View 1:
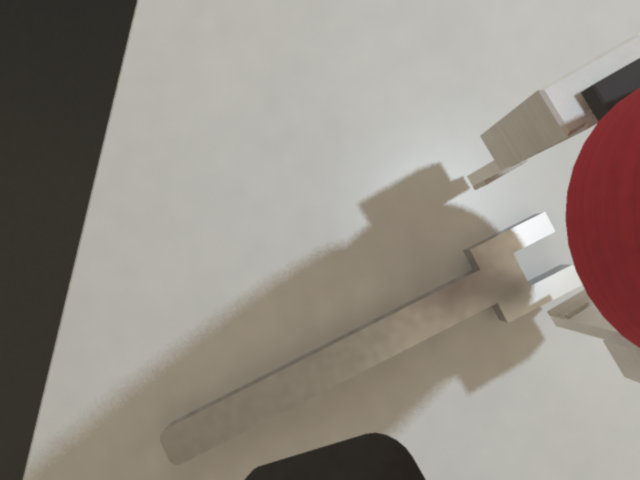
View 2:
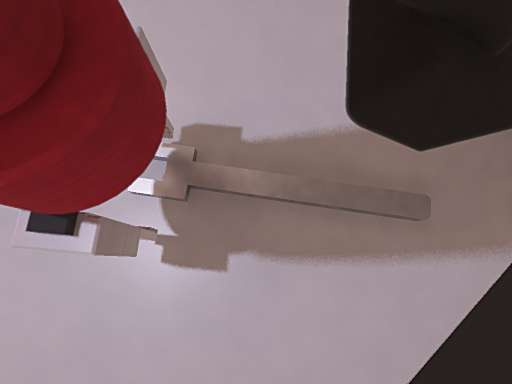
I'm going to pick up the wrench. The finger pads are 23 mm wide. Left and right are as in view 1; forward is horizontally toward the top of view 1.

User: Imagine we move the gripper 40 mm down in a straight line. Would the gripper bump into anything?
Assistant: Yes
